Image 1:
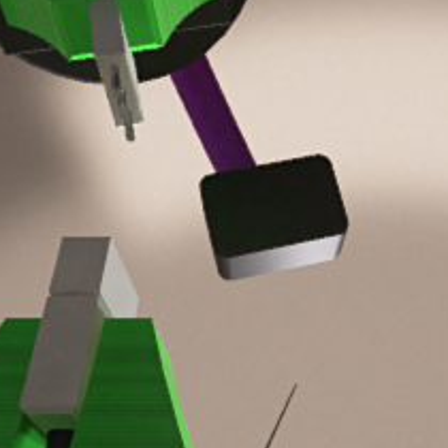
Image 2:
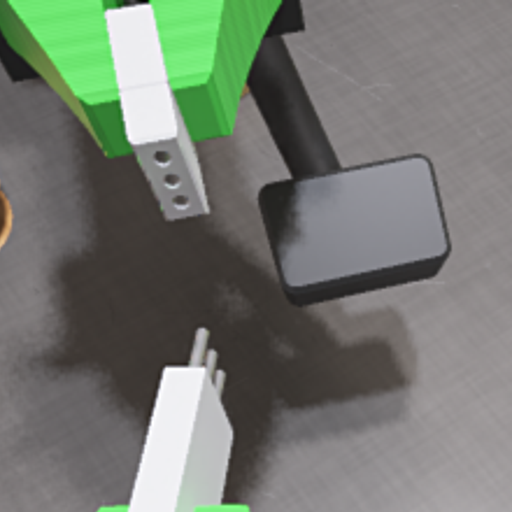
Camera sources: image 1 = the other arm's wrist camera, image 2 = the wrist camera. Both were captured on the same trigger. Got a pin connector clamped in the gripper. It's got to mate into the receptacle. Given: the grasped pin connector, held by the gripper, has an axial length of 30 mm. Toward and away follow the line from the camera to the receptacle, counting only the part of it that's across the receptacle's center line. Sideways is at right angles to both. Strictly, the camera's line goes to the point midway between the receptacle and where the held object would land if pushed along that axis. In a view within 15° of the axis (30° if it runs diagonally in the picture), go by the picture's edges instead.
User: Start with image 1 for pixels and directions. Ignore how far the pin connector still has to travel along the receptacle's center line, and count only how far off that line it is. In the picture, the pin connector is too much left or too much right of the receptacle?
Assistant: Too much left
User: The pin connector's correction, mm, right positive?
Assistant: 1.5 mm
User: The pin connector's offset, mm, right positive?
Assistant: -1.5 mm
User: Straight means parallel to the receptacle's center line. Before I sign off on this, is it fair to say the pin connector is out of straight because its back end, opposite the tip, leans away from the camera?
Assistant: Yes
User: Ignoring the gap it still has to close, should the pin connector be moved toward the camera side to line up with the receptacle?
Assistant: No
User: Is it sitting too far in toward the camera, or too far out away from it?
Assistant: Too far in toward the camera
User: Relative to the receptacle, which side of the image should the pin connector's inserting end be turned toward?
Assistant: Left
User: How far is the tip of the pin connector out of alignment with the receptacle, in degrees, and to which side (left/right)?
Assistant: 9 degrees, right
